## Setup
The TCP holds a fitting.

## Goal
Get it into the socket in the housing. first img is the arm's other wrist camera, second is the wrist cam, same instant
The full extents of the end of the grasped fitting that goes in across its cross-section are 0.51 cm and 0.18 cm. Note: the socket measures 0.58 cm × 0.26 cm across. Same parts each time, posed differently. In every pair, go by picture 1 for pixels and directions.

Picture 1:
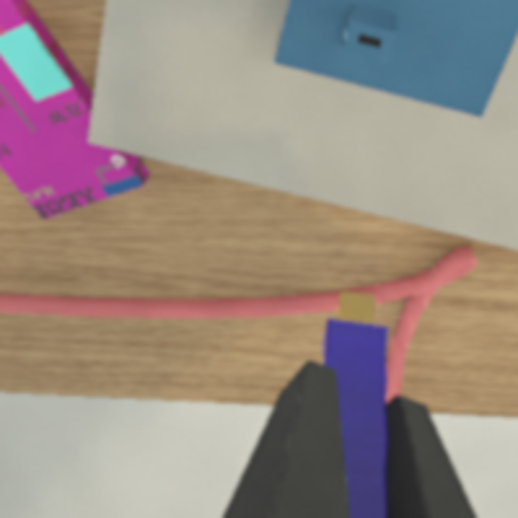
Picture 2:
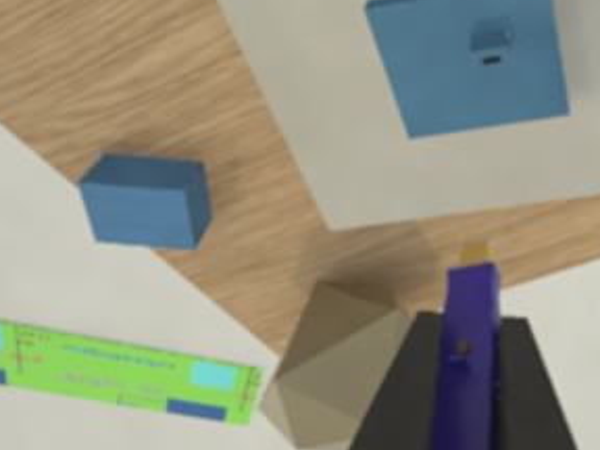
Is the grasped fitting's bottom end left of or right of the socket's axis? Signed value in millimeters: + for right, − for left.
1.4

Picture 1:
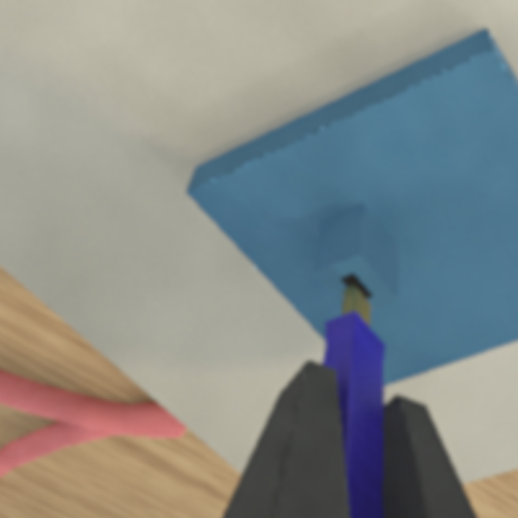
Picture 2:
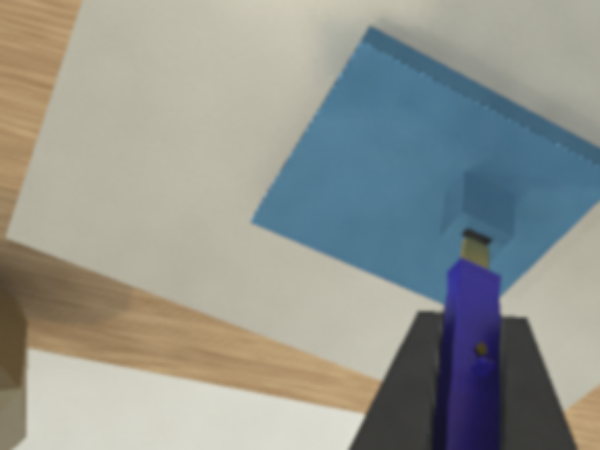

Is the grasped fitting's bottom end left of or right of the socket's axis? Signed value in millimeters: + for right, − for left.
0.2

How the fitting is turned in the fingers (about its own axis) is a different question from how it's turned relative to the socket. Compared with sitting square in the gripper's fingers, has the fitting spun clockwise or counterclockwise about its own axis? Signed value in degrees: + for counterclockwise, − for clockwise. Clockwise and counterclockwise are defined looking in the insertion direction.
-29

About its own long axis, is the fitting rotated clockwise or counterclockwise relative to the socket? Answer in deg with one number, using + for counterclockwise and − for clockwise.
0

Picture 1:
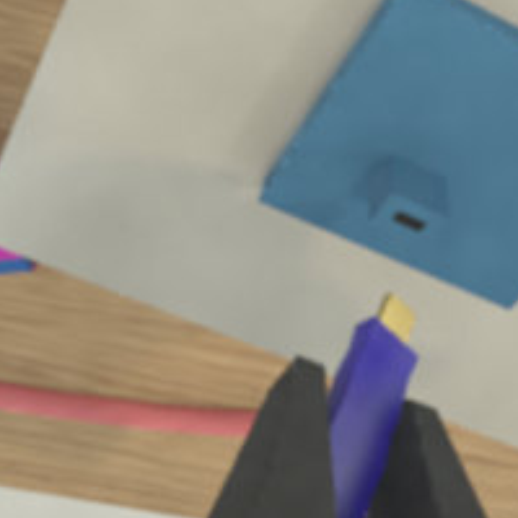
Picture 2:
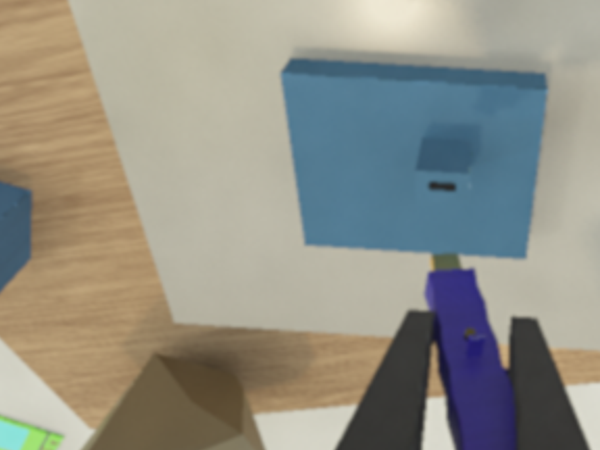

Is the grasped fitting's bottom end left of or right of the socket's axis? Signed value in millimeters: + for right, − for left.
-1.7

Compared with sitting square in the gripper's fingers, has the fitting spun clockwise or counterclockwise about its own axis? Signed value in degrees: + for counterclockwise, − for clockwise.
-7

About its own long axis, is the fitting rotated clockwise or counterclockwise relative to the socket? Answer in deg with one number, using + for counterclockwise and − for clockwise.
-8

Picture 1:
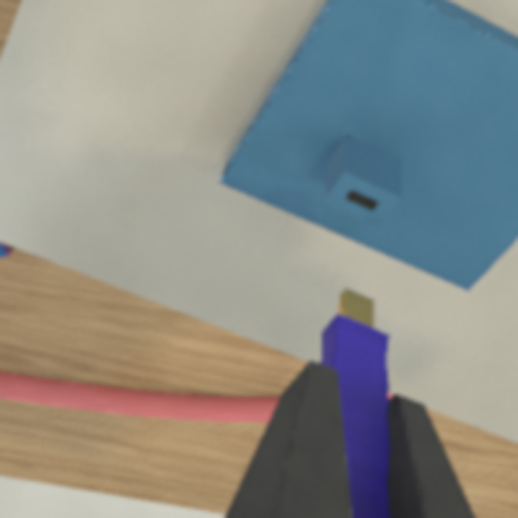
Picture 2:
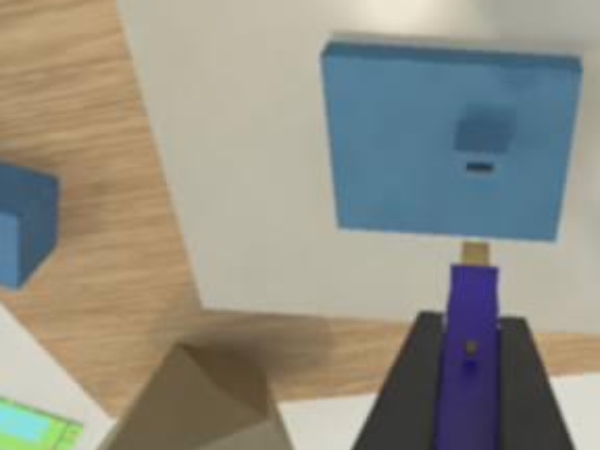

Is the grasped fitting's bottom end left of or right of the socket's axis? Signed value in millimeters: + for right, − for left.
0.0

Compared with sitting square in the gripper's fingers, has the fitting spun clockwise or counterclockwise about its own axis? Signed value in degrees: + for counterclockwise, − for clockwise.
0

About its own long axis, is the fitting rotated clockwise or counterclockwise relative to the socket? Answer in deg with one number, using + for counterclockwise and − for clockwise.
0
